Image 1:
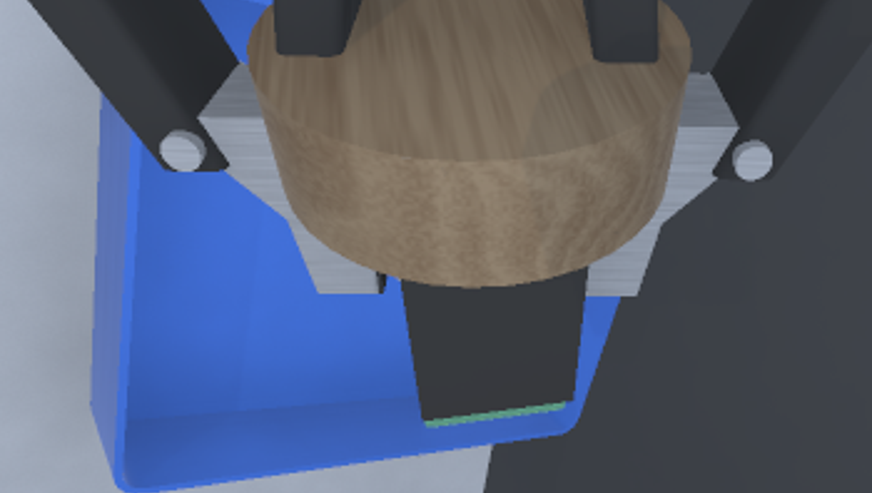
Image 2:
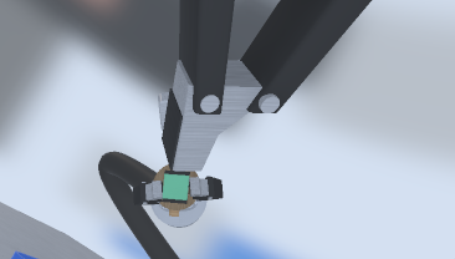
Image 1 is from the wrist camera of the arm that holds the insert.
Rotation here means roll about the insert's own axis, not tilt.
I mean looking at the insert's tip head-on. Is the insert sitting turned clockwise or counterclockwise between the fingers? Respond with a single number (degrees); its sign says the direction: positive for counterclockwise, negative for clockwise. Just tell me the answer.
-10
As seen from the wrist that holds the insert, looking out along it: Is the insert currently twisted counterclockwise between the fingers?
yes
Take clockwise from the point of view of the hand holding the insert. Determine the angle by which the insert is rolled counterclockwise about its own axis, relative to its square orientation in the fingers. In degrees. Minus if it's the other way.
+10
